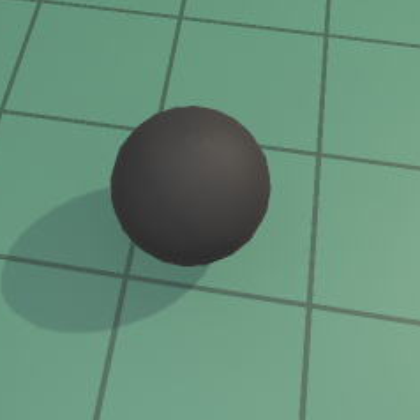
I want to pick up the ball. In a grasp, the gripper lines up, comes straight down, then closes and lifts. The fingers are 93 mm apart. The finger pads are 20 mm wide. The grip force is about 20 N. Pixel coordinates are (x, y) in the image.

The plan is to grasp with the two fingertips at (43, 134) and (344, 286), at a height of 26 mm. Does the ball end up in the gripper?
Yes
